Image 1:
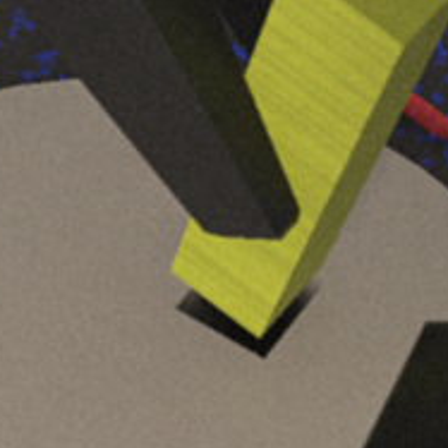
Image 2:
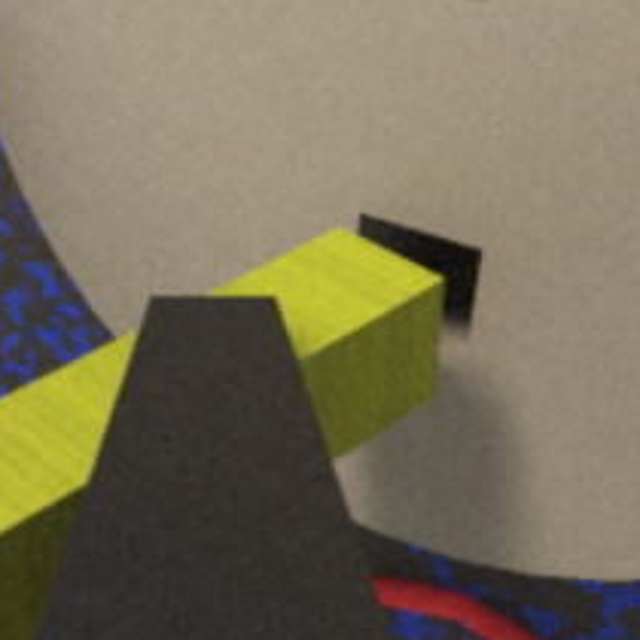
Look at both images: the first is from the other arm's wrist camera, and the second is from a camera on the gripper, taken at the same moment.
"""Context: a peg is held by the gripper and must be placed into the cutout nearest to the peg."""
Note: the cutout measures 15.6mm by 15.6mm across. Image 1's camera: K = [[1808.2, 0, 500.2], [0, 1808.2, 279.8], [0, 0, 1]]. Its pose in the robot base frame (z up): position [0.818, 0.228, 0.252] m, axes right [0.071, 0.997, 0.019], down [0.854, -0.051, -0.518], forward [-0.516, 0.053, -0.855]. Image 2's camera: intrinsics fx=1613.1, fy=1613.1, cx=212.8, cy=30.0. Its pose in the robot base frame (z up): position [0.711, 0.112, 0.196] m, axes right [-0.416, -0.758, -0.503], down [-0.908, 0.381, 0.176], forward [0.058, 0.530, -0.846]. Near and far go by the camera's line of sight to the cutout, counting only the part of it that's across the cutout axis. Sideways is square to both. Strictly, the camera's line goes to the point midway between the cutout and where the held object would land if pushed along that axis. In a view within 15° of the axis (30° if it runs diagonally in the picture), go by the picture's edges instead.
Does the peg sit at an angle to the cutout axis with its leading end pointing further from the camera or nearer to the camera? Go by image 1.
further
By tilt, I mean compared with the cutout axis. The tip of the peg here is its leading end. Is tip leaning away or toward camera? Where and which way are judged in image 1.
away
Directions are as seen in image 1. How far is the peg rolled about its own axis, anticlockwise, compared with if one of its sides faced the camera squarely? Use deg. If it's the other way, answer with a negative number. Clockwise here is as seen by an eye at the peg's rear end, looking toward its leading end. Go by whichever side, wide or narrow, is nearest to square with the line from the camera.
-15
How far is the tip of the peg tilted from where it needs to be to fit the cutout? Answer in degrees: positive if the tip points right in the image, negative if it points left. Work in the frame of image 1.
-18°
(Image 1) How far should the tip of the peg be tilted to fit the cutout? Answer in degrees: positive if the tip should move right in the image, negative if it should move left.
+18°
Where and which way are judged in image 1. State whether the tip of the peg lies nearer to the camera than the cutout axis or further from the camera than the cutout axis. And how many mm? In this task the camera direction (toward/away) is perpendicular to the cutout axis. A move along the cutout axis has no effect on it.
0.0 mm
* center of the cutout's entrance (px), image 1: (251, 293)
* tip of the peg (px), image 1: (247, 269)
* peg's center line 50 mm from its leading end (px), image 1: (341, 59)
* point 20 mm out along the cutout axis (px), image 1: (236, 216)
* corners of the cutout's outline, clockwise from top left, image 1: (239, 230), (327, 279), (264, 359), (174, 308)
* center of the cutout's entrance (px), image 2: (411, 292)
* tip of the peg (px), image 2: (387, 310)
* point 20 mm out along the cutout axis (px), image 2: (336, 350)
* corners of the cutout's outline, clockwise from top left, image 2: (359, 212), (483, 249), (463, 373), (343, 332)
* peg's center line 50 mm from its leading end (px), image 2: (37, 510)
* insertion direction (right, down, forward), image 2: [0.50, -0.18, 0.85]
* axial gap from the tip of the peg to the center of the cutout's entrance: 6.7 mm
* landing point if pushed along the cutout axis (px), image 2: (410, 292)
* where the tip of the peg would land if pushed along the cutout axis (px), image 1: (251, 293)
